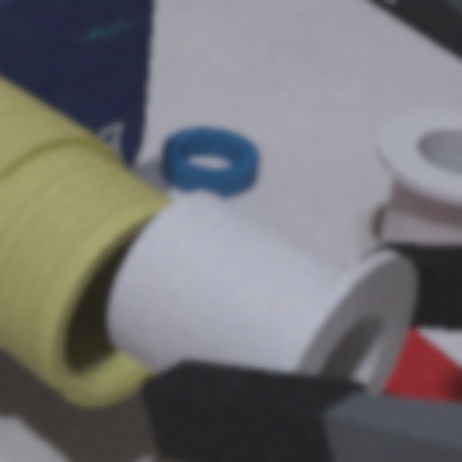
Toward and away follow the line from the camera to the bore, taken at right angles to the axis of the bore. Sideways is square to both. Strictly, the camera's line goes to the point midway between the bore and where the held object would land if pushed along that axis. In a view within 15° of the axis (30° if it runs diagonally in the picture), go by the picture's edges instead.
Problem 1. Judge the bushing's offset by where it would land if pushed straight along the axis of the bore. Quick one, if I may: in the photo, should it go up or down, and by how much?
Down, 7 mm

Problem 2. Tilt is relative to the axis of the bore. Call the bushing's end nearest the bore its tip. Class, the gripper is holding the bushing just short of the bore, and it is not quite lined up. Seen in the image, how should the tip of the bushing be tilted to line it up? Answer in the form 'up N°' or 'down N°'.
up 3.3°

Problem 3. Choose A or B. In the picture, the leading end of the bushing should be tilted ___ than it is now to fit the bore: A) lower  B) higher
B

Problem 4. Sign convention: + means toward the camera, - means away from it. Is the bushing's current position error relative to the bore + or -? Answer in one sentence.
The error is +.

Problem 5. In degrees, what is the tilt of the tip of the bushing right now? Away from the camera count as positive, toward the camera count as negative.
-5.6°

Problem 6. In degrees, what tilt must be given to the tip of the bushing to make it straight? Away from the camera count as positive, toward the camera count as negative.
+5.6°
